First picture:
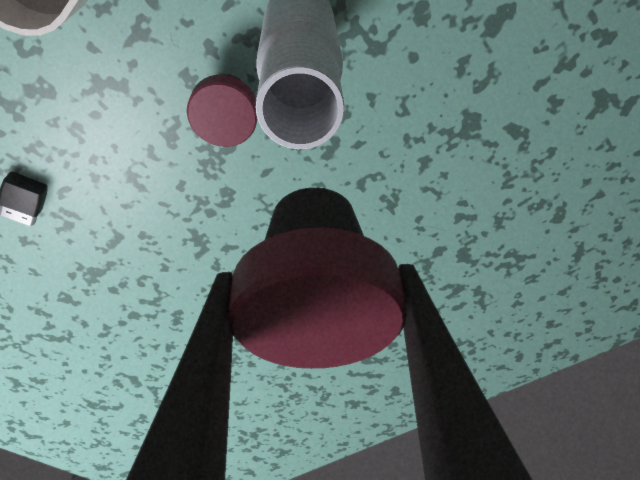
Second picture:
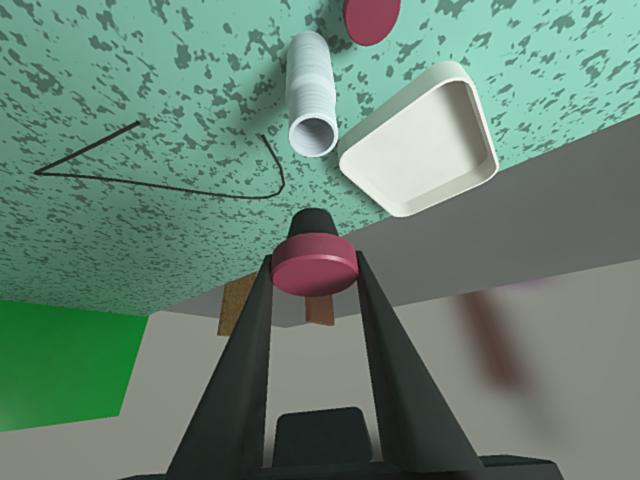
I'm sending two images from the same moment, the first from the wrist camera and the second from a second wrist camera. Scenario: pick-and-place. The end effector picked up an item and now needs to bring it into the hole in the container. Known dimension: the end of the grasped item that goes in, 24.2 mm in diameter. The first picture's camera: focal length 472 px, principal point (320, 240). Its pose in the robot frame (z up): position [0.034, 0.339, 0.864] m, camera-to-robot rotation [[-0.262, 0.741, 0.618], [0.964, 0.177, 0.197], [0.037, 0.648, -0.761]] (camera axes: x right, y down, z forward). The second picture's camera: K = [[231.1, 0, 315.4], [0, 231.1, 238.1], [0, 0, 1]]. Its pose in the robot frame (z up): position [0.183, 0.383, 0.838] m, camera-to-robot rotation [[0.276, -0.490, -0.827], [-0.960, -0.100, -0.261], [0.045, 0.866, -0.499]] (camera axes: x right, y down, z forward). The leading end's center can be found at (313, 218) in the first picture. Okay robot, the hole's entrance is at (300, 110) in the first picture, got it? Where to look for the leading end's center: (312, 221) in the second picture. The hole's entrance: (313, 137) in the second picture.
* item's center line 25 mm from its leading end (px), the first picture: (317, 307)
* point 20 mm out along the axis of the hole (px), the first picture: (300, 140)
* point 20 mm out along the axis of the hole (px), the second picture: (314, 161)
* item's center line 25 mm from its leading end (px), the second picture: (314, 270)
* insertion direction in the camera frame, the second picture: [-0.04, -0.87, 0.50]
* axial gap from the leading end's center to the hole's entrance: 59 mm
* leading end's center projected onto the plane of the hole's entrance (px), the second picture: (308, 138)
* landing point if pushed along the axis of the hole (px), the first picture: (308, 108)

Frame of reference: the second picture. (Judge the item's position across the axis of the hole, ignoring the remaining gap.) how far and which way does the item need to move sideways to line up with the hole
3 mm right

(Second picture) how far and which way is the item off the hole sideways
3 mm left

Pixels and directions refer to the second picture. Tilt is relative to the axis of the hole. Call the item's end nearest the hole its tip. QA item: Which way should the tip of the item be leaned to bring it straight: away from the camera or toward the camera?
The tip should be leaned 6.6° toward the camera.

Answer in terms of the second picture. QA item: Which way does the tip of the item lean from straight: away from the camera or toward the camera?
The tip leans 6.6° away from the camera.
